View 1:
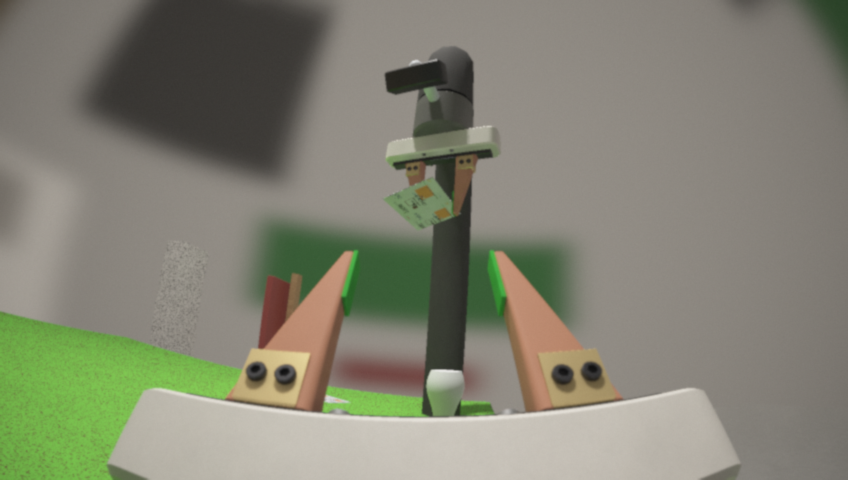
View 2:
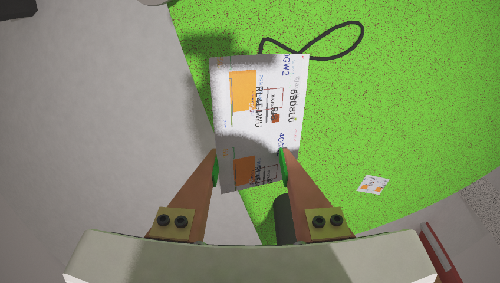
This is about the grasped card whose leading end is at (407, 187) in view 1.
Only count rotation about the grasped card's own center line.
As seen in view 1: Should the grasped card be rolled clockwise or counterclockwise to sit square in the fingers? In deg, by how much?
18.7° clockwise
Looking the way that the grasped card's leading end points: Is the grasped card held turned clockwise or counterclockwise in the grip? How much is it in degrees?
18.7° clockwise
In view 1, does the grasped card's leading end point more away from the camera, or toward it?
Toward
